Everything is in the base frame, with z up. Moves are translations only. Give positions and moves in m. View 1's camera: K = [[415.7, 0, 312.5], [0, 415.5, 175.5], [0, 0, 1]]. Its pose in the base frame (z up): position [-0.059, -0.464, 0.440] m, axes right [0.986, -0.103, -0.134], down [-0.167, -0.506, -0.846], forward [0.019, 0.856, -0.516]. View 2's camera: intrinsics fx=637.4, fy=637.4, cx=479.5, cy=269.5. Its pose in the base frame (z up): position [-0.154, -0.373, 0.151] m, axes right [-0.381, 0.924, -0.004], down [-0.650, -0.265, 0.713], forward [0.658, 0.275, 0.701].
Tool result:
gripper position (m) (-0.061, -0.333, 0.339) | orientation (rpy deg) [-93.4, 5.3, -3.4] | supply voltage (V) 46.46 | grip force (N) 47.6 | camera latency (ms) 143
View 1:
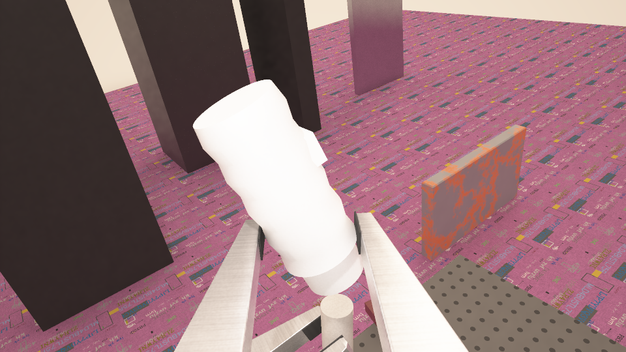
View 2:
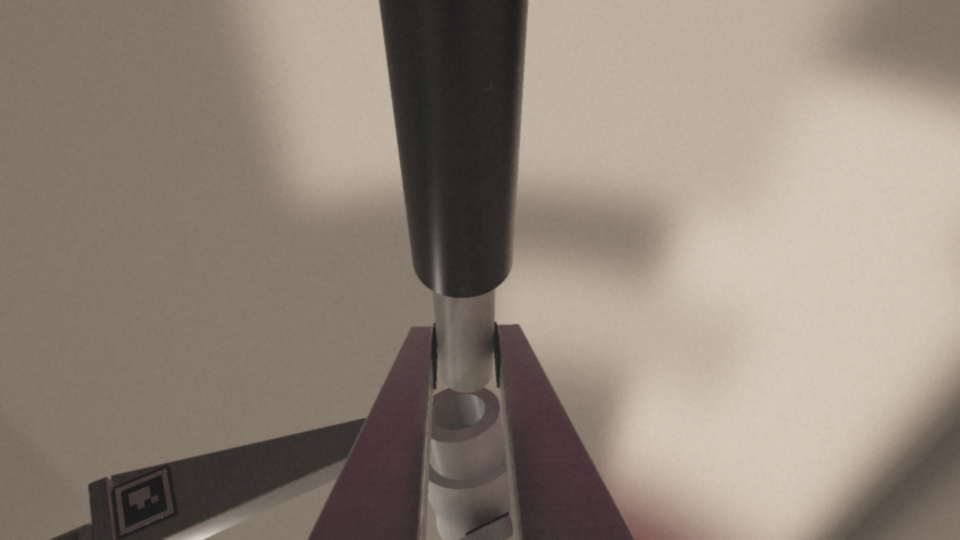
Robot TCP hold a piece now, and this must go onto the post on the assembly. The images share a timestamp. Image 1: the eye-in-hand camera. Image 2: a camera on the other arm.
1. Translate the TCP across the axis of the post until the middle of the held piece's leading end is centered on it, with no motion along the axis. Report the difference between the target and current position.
(0.000, 0.003, 0.000)
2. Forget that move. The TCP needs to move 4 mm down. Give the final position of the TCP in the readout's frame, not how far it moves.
(-0.061, -0.333, 0.335)
